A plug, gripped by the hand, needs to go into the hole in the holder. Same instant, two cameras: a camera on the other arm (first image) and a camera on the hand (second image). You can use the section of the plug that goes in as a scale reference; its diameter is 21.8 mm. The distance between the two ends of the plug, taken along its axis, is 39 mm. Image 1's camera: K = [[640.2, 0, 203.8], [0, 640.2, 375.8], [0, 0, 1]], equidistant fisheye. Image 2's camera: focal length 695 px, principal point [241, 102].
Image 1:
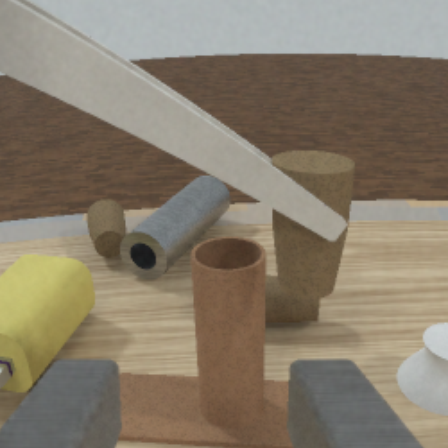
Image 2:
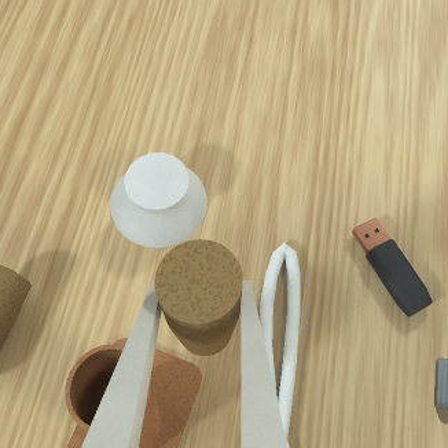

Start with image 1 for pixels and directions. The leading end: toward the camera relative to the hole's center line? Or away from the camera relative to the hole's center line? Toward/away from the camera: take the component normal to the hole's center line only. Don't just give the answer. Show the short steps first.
Image 1: leading end at [306, 285], hole at [228, 253]
Image 2: leading end at [205, 328], hole at [108, 387]
Let g be the gap along the axis, d the offset away from image 1's camera, and s the offset to the right in image 1
s ≈ 24.7 mm
In image 1 it looks -10.3 mm out along the axis: 0.88 g + 0.47 d - 0.03 s = -10.3
In image 2 it looks 32.8 mm across the axis (right is positive): -0.66 d + 0.75 s = 32.8
Solving: g = 0.7 mm, d = -21.6 mm
Final answer: toward

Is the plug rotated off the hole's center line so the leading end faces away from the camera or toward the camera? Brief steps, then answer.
If it were straight, the plug would be seen about 59° from end-on
It's seen about 63° from end-on
Its upper end leans 63 - 59 = 4° away from the camera, so its leading end points toward the camera
Final answer: toward

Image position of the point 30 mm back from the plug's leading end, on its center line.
[311, 191]

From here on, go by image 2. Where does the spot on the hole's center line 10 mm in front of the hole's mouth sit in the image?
[104, 380]

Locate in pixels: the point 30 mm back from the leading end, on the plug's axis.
[200, 292]

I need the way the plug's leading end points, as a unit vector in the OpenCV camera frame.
[0.00, 0.59, 0.81]

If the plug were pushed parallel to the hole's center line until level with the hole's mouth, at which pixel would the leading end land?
[205, 328]

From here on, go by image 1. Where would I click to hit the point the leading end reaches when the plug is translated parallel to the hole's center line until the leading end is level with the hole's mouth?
[306, 287]

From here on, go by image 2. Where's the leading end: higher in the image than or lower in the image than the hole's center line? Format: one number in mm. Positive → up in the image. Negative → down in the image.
17.4

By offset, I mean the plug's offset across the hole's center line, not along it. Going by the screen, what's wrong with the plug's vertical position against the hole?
It's high
